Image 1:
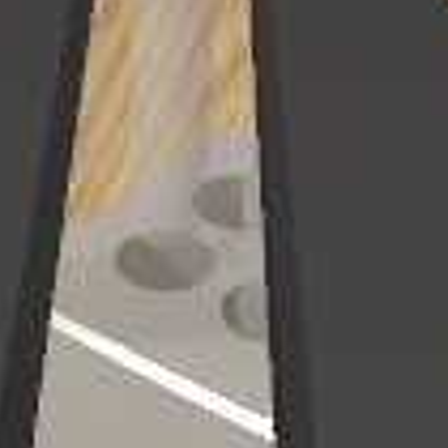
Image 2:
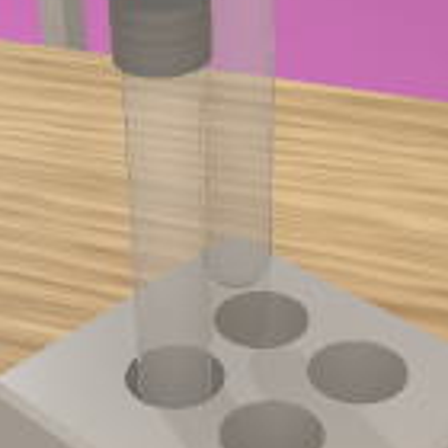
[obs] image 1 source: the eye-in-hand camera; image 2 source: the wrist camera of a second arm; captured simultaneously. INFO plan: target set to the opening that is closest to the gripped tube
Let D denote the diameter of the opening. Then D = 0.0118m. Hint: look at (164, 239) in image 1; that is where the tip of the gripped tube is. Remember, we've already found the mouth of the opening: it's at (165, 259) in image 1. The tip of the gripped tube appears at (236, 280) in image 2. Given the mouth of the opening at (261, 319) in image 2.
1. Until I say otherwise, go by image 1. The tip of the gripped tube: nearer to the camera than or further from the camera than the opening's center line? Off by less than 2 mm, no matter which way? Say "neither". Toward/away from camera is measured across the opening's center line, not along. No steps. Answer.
Nearer
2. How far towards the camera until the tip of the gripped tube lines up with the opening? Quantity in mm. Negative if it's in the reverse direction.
-3
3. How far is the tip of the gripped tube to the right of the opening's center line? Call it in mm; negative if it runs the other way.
0
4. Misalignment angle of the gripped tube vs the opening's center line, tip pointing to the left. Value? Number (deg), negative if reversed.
0
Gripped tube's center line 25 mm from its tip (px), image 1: (171, 53)
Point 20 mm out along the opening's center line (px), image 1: (170, 120)
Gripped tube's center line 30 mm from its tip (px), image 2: (235, 56)
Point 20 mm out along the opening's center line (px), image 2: (262, 180)
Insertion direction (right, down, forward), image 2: [0.05, 0.79, 0.61]
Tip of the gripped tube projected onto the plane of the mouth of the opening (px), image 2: (236, 316)
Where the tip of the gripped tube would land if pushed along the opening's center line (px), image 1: (163, 276)
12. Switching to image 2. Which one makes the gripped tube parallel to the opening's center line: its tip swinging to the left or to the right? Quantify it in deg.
0°
